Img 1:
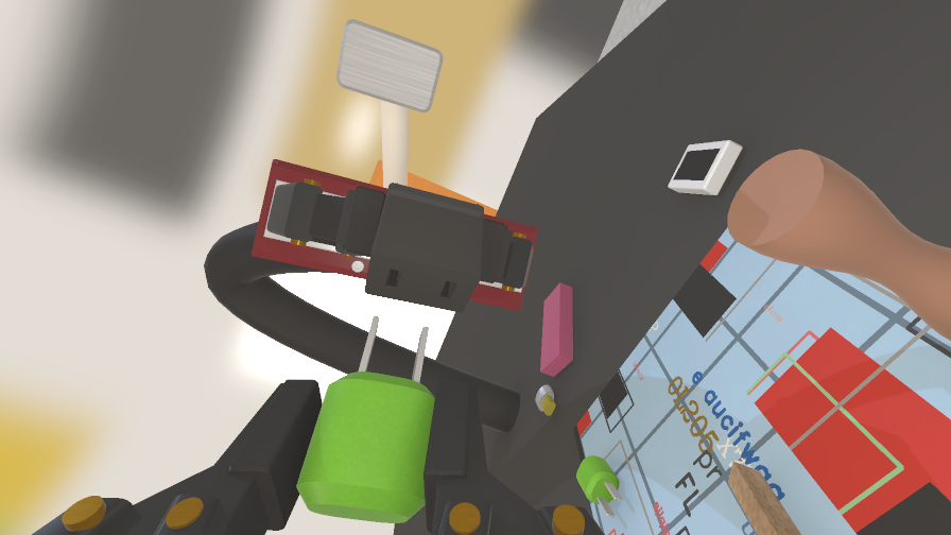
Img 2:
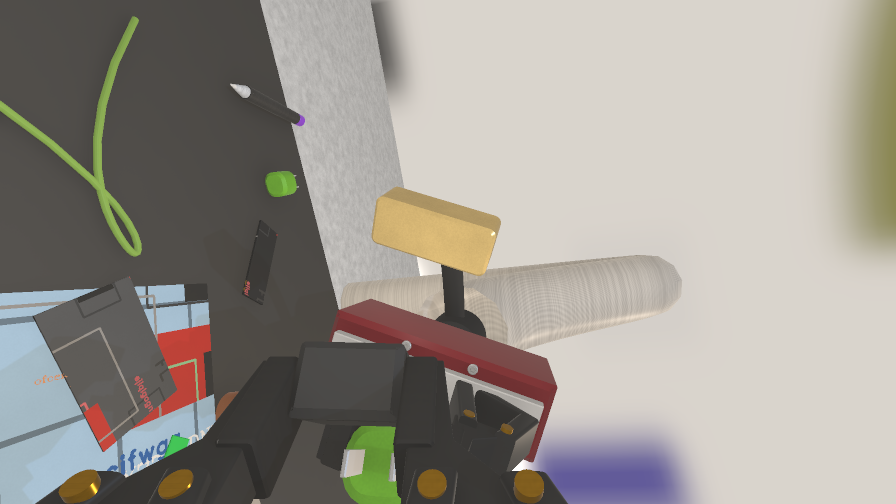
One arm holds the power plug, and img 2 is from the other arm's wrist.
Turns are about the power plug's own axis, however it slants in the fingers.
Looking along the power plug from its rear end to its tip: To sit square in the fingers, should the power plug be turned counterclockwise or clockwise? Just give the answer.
counterclockwise

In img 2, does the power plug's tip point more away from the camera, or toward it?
toward

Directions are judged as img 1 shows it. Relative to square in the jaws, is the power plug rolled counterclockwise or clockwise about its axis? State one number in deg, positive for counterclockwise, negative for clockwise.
-15
